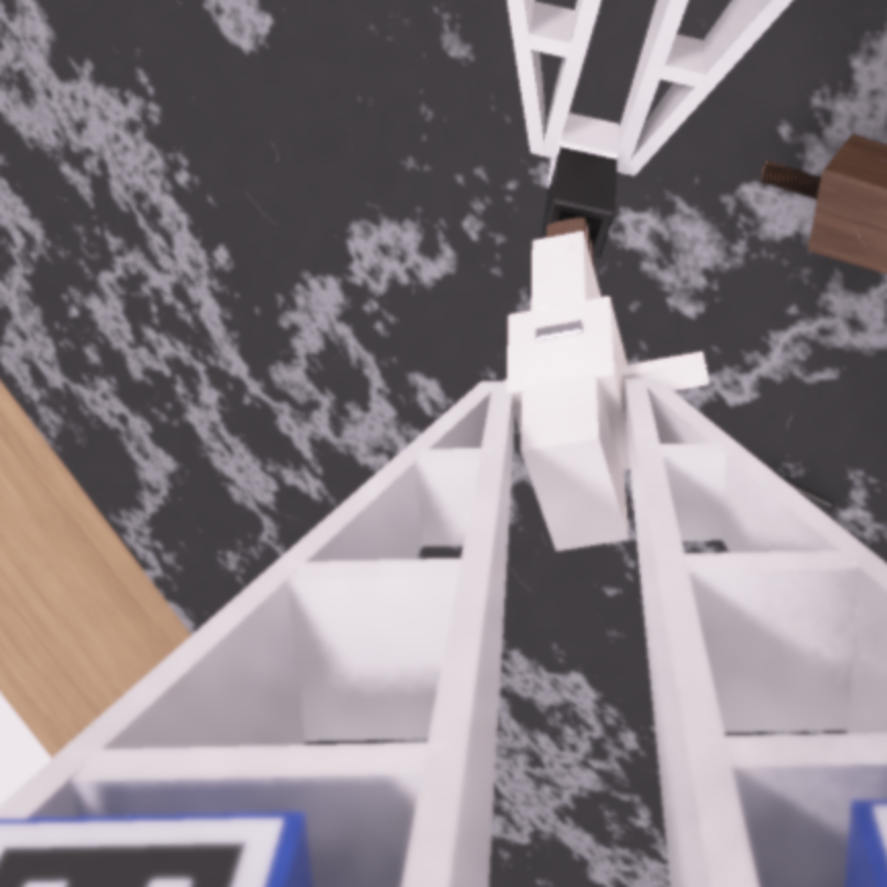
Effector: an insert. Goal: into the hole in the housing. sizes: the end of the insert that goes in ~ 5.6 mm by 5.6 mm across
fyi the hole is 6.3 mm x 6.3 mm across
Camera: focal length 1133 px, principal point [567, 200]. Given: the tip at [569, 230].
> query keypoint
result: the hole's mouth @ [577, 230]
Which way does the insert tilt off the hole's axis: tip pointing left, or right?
left
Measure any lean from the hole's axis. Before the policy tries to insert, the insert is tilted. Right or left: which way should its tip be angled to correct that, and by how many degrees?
Right, 4 degrees
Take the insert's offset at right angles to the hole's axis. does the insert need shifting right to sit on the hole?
yes
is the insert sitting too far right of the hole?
no
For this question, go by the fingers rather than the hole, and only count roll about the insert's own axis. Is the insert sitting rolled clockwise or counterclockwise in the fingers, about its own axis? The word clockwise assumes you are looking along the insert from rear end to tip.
counterclockwise
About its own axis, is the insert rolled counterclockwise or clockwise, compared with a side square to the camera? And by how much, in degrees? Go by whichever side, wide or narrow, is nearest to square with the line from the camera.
12° counterclockwise
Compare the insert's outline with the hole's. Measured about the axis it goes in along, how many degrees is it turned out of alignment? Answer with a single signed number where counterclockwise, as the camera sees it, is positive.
+26 degrees
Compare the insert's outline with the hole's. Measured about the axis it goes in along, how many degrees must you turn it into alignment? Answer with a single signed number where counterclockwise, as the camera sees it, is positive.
-26 degrees
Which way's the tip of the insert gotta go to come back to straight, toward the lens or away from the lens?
Toward
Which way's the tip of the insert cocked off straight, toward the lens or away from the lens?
Away
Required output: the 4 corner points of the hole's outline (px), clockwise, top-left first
[560, 210], [603, 219], [593, 251], [551, 242]
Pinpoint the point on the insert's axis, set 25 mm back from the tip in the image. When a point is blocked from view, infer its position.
[572, 342]
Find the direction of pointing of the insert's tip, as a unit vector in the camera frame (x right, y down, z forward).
[-0.01, -0.55, 0.83]
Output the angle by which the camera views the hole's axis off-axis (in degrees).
40
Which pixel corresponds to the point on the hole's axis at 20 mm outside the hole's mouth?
[568, 327]
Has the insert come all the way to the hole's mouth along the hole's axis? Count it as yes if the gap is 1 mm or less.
yes
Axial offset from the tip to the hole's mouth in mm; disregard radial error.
0.4 mm
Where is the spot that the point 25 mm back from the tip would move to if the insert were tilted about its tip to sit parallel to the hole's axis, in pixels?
[557, 353]
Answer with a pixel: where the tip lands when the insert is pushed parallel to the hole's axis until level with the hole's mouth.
[570, 228]
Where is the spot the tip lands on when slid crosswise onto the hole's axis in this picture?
[576, 232]
